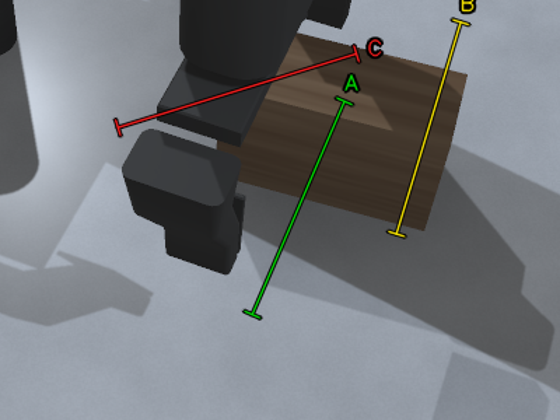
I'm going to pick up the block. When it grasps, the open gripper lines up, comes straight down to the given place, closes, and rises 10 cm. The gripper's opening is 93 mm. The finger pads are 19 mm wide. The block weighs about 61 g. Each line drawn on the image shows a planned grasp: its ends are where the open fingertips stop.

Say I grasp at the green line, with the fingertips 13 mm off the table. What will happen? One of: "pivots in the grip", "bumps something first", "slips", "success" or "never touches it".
success
